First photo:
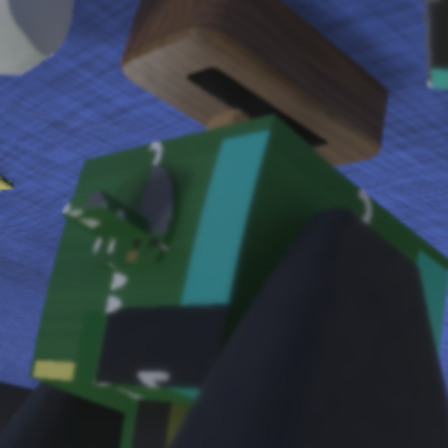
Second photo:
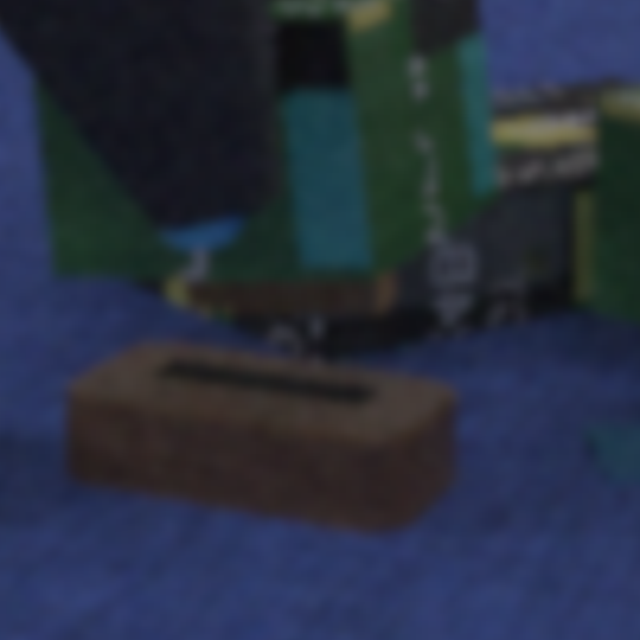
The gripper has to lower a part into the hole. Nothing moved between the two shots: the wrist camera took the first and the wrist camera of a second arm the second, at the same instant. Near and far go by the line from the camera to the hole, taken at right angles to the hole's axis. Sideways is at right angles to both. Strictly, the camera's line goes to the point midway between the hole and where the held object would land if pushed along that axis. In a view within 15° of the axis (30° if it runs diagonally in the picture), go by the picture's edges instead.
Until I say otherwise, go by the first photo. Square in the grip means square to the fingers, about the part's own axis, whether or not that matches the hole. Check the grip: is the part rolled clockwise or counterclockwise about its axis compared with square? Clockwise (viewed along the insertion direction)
Clockwise
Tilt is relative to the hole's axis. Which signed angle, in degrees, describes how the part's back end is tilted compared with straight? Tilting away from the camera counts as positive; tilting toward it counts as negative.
-3.4°
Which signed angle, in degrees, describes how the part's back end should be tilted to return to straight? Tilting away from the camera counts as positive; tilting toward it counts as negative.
+3.4°
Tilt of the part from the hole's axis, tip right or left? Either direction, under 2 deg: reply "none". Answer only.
Right
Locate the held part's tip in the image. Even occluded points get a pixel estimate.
(279, 156)
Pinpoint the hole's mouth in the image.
(260, 112)
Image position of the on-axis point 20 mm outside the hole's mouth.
(239, 238)
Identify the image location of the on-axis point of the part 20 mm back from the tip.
(249, 286)
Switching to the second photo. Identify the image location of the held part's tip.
(290, 307)
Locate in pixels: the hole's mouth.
(265, 381)
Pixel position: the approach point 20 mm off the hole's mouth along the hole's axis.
(267, 221)
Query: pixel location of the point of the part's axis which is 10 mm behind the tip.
(282, 228)
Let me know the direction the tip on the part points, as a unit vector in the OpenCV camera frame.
[0.10, 0.99, 0.05]
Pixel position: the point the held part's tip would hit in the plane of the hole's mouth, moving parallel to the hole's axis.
(290, 369)
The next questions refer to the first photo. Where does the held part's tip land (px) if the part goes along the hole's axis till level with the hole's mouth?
(288, 107)
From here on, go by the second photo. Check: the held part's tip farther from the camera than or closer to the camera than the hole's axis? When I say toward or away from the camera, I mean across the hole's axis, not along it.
Farther
